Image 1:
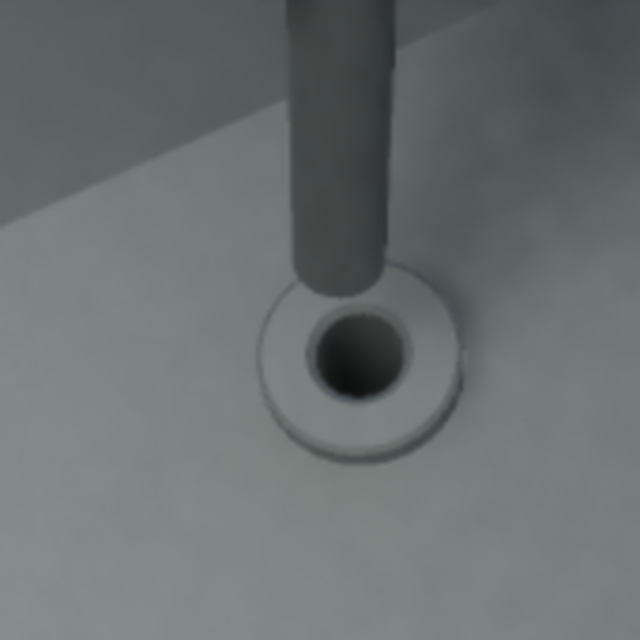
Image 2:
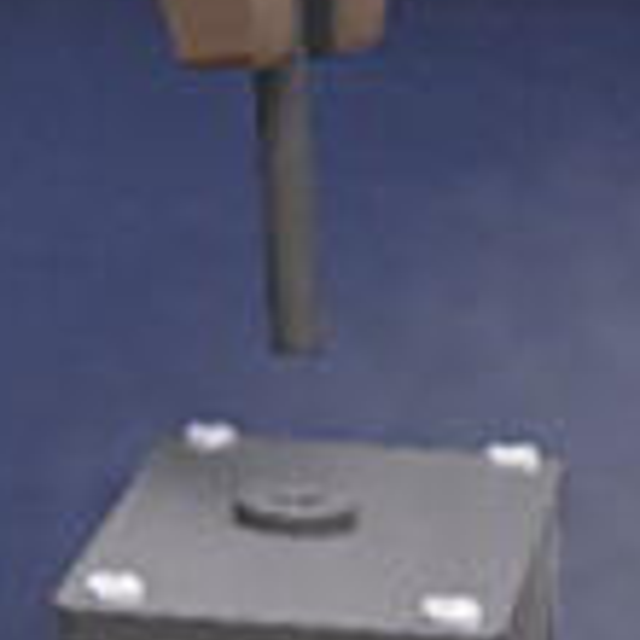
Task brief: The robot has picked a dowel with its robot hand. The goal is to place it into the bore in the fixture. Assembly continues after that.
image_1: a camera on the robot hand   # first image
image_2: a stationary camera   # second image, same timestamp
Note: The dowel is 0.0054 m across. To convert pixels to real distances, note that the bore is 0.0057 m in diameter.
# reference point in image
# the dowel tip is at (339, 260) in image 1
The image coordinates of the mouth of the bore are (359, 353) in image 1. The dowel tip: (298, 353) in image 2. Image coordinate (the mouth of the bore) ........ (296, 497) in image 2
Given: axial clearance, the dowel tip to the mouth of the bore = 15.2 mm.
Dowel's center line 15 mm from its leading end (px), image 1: (340, 113)
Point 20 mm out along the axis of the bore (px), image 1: (331, 242)
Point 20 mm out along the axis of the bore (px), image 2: (306, 308)
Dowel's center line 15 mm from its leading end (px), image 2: (288, 207)
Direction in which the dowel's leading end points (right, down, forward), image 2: [0.07, 0.99, 0.13]
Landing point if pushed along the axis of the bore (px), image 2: (291, 496)
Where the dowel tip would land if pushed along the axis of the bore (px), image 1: (359, 342)
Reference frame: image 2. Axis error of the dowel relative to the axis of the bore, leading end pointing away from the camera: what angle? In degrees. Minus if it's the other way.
-10
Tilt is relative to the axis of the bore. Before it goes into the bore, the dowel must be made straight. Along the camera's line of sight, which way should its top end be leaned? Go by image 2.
Toward the camera
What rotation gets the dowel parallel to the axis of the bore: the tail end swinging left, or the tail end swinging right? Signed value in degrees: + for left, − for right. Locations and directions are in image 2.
-7
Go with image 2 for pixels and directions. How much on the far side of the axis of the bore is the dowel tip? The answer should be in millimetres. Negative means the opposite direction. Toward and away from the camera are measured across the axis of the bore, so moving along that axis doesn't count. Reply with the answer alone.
0
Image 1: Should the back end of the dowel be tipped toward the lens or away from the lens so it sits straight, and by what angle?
Toward the lens, 9°
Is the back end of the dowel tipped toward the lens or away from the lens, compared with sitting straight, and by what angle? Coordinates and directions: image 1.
Away from the lens, 9°
